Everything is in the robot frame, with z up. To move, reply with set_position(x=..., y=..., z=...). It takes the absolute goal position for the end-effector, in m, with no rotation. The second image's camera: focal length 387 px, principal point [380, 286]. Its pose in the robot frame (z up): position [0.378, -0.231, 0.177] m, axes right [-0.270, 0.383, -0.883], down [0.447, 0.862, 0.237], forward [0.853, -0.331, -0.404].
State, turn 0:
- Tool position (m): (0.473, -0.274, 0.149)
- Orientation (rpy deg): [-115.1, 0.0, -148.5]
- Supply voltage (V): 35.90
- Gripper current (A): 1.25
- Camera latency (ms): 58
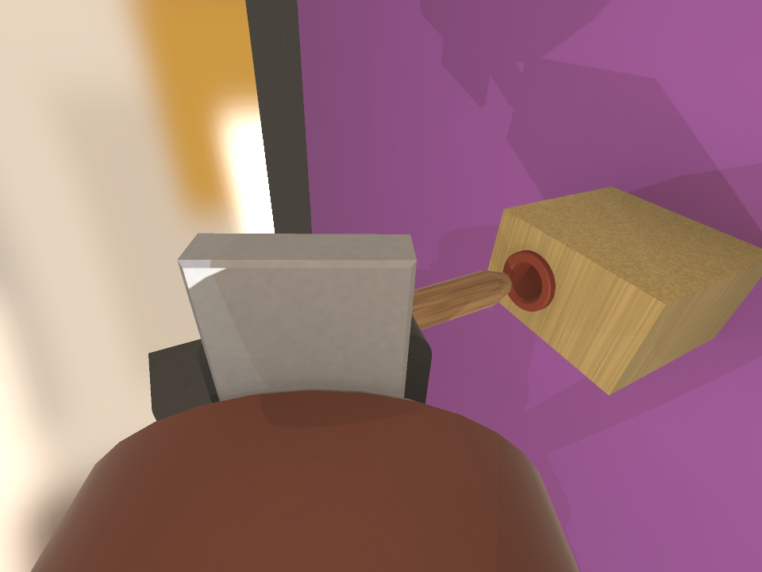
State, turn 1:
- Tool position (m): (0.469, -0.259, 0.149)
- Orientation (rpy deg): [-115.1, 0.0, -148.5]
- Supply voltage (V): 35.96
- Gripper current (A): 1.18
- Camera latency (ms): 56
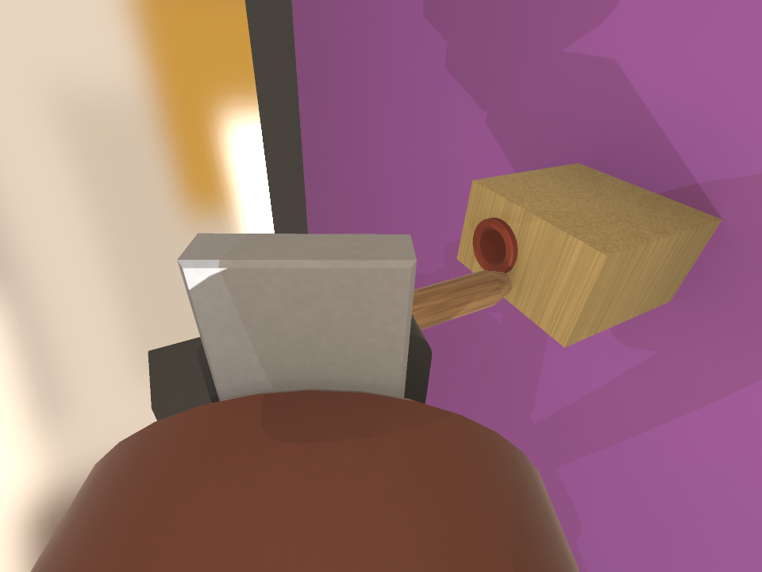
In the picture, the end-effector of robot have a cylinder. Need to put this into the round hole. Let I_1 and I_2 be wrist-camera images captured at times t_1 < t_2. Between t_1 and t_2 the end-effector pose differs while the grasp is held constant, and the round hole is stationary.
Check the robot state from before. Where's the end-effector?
(0.469, -0.259, 0.149)
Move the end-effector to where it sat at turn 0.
set_position(x=0.473, y=-0.274, z=0.149)
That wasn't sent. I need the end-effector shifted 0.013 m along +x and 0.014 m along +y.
set_position(x=0.482, y=-0.245, z=0.149)
